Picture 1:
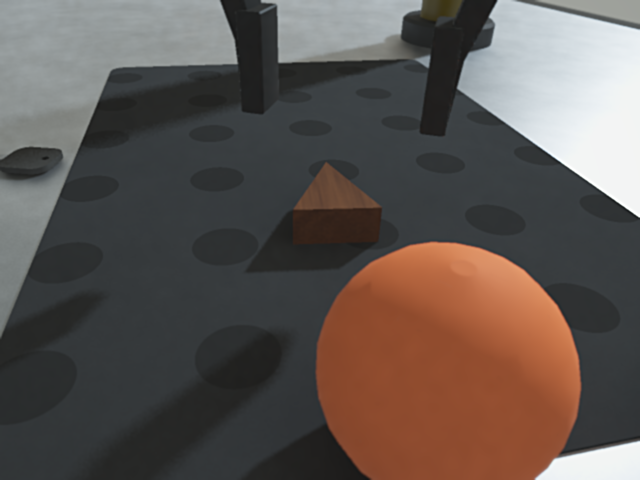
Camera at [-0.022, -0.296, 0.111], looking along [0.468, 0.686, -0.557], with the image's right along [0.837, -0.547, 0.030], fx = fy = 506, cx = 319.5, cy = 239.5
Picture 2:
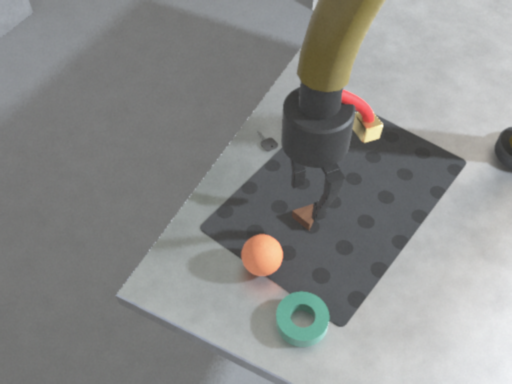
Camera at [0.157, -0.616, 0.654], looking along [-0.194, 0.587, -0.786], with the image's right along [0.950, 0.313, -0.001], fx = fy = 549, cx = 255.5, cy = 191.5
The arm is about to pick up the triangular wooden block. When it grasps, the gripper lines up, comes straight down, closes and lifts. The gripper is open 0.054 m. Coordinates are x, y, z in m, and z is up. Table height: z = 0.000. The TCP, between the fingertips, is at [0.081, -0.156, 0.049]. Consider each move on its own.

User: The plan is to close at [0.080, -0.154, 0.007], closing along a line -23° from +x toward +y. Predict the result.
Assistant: It's held firmly, and lifts cleanly.

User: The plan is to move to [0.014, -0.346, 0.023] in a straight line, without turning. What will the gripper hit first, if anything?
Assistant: The ball

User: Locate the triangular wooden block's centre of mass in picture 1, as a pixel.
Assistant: [332, 208]

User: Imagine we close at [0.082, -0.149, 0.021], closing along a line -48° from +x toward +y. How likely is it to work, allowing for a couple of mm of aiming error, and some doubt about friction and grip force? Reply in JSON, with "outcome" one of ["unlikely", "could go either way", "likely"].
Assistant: {"outcome": "unlikely"}

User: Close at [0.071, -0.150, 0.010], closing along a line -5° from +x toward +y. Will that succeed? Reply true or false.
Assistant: true

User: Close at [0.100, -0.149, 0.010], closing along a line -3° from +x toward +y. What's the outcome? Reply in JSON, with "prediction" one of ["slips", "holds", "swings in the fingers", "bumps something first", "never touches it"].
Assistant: {"prediction": "bumps something first"}

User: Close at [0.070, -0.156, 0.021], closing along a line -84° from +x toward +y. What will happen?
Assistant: A finger catches its edge, and pushes it aside.

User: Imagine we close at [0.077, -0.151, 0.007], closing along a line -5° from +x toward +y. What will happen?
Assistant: It's held firmly, and lifts cleanly.

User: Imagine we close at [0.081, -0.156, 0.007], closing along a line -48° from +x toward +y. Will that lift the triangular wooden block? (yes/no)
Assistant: yes

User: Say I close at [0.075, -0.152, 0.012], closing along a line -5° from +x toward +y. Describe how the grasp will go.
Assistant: It's held firmly, and lifts cleanly.
